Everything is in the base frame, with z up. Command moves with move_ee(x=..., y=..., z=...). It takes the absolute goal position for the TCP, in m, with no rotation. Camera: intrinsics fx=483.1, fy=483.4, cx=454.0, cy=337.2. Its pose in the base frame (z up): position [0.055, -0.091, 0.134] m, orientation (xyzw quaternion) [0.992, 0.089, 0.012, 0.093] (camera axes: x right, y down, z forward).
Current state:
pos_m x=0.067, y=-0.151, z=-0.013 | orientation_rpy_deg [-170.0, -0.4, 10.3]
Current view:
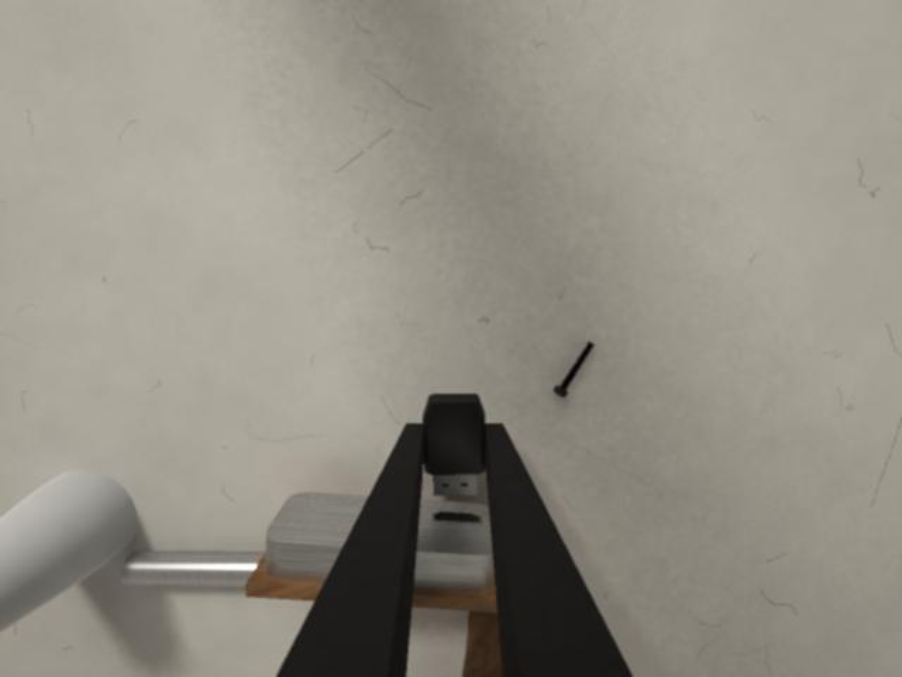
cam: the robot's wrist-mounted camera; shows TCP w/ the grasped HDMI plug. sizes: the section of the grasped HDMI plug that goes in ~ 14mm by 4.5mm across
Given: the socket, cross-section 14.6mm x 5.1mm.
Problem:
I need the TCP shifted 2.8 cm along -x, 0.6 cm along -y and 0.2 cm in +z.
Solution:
move_ee(x=0.039, y=-0.157, z=-0.011)
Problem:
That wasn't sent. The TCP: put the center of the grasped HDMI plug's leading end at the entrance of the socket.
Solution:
move_ee(x=0.069, y=-0.157, z=-0.008)
